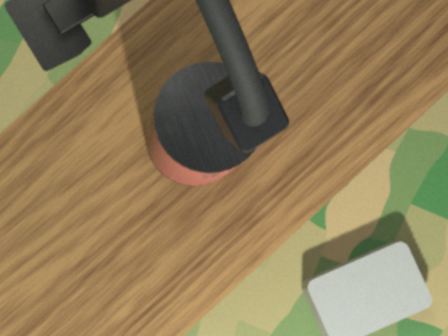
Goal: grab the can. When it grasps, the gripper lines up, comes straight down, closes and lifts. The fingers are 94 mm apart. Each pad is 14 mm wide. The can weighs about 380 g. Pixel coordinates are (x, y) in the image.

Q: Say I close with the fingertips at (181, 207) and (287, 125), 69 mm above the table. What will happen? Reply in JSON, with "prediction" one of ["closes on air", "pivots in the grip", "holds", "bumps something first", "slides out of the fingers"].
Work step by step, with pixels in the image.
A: Way in: clear.
The fingers overlap it by 41 mm from their tips.
They meet a corner or a slope.
That's too steep for friction to hold.
Answer: {"prediction": "slides out of the fingers"}
